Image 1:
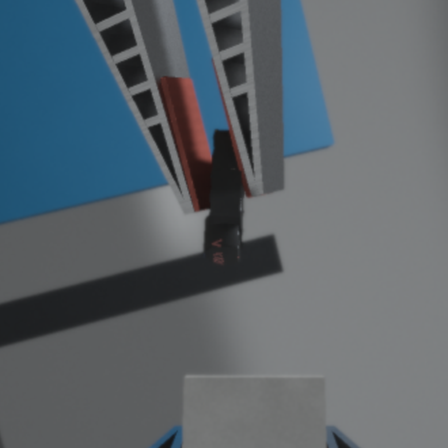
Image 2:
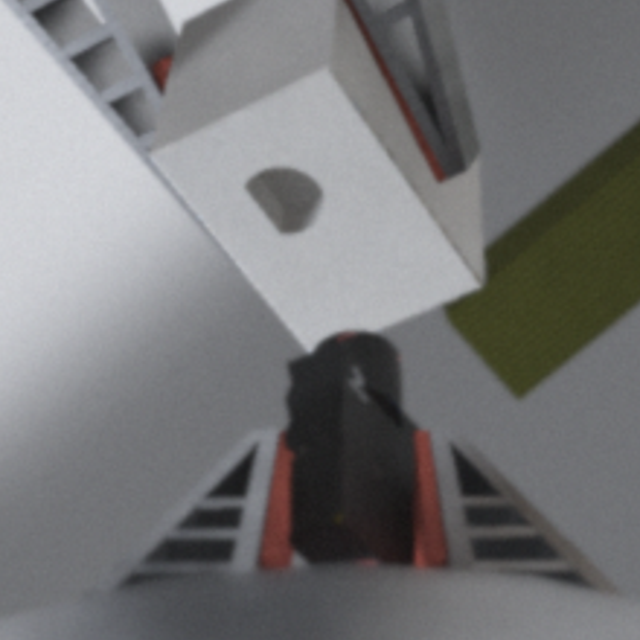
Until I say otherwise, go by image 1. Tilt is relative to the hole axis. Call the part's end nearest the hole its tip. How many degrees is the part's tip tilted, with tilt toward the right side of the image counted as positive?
-1.6°
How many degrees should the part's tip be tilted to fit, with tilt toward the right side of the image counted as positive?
1.6°
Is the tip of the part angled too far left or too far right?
Too far left
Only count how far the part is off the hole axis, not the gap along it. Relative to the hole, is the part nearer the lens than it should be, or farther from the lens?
Farther
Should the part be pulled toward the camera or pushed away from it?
pulled
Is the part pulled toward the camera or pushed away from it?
pushed
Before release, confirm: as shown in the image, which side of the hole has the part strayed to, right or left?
Left
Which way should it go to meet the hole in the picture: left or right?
Right
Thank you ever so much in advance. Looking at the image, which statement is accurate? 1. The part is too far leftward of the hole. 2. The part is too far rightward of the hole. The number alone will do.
1
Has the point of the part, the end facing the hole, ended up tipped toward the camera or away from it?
Toward the camera
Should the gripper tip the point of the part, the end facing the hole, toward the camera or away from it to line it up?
Away from it
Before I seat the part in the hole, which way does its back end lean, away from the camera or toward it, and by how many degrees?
Away from the camera, by 6.3 degrees.
